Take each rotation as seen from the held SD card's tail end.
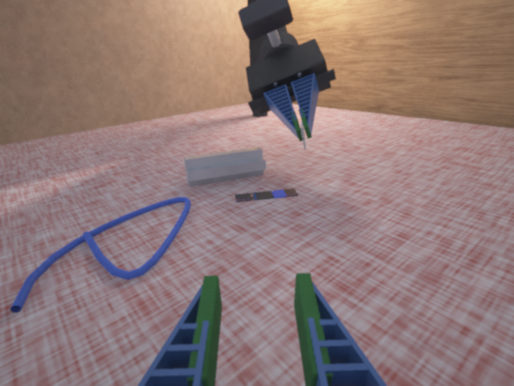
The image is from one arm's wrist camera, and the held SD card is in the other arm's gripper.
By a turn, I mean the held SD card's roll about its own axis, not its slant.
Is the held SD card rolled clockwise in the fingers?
No

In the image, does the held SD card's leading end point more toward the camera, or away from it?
Toward

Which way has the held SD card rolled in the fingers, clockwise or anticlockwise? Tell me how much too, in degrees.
9 deg anticlockwise
